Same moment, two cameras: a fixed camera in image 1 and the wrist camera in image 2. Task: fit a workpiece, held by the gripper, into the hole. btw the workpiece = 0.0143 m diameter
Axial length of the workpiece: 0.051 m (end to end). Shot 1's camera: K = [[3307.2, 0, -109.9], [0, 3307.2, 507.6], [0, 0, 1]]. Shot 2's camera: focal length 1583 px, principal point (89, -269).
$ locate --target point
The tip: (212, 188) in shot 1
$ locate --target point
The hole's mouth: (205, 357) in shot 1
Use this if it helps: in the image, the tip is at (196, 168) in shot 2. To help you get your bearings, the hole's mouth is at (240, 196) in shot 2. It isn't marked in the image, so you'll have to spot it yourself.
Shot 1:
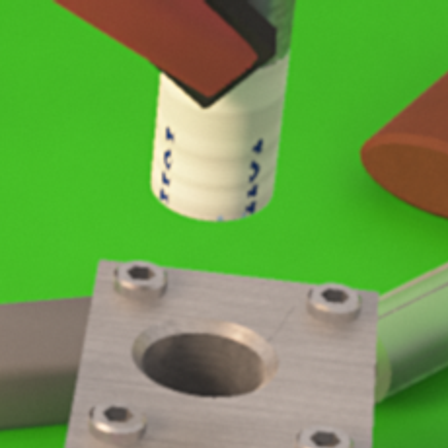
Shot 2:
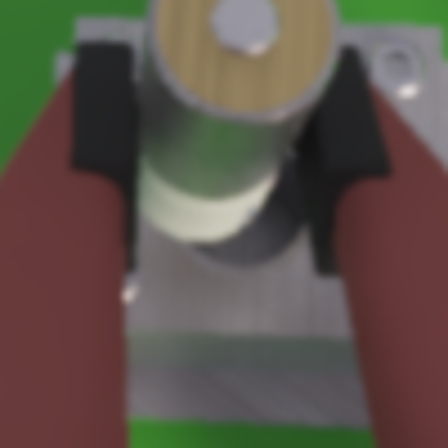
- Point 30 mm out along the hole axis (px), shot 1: (232, 137)
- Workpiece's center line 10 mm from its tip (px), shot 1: (219, 116)
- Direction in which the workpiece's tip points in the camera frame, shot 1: [-0.02, 0.76, 0.65]
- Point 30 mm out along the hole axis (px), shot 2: (242, 130)
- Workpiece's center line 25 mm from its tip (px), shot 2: (216, 107)
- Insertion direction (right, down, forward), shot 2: [0.08, 0.47, 0.88]
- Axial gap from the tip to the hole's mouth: 20.5 mm
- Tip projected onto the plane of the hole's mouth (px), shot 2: (200, 209)
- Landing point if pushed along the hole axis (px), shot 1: (194, 335)
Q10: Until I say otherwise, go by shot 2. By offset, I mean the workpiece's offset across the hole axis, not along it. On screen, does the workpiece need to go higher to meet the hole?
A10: Yes
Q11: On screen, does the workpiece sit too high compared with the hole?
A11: No
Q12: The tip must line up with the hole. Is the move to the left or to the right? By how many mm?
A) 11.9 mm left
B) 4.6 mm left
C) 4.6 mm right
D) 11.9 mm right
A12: C
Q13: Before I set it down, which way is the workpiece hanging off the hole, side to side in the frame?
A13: Left
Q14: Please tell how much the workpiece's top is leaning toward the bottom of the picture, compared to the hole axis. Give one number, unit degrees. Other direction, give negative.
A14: 1
